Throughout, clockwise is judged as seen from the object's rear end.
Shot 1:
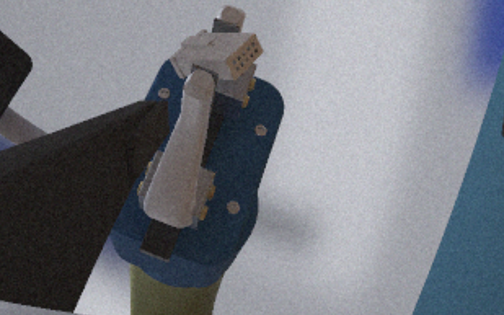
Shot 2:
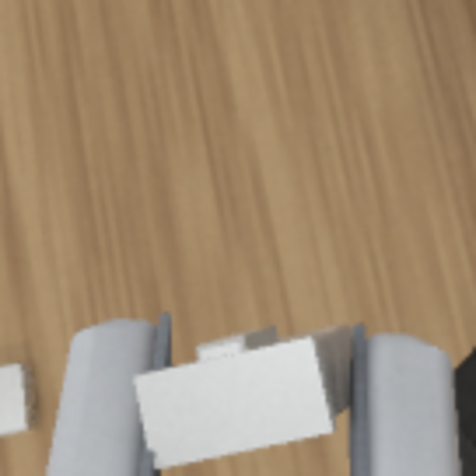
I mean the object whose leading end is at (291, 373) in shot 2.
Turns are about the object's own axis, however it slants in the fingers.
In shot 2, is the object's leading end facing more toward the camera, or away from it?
Away
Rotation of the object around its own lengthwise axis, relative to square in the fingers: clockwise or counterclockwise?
Counterclockwise
